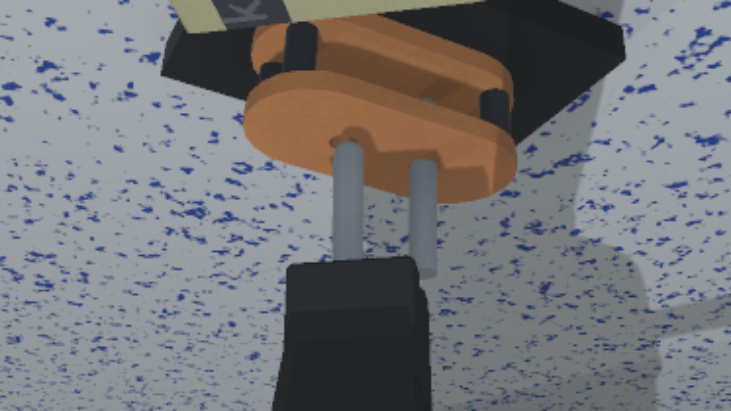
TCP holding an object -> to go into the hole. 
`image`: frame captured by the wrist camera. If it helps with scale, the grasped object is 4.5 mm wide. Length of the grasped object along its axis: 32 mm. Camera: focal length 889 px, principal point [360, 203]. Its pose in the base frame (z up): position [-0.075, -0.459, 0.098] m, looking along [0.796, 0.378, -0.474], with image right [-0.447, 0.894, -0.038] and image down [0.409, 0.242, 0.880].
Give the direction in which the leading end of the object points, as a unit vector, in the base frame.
[-0.02, -0.05, -1.00]
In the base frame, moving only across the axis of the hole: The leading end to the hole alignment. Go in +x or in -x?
+x
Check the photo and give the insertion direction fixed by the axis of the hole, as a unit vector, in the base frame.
[0.00, 0.00, -1.00]
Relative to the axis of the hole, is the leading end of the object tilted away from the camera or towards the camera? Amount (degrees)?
2° towards
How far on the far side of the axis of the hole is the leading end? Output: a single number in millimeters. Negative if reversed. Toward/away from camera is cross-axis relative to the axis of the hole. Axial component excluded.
-6.1
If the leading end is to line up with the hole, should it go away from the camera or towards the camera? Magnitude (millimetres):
6.1 mm away
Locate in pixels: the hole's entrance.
[343, 143]
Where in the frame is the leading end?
[348, 143]
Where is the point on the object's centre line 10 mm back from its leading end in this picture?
[348, 203]
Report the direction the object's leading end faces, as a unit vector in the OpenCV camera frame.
[0.00, -0.90, 0.44]
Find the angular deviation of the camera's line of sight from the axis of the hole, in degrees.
58
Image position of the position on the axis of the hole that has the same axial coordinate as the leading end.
[342, 163]
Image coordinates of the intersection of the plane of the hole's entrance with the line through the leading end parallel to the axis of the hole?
[349, 122]
